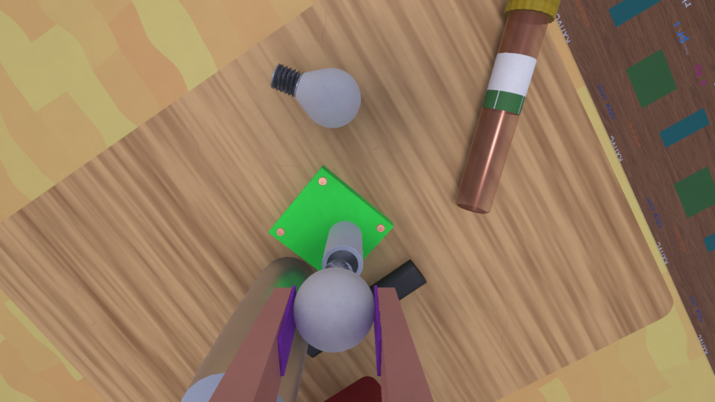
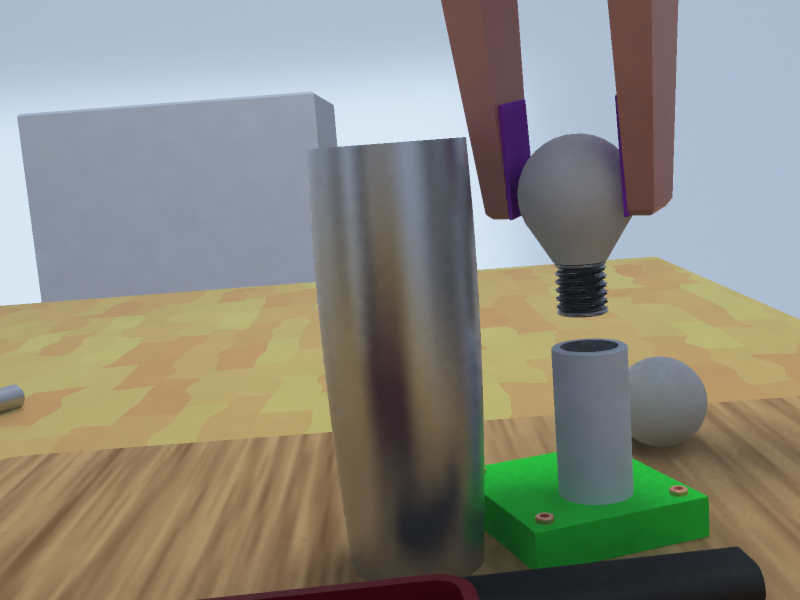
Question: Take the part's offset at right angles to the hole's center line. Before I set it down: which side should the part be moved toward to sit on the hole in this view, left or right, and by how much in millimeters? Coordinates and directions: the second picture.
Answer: Right, 1.3 millimeters
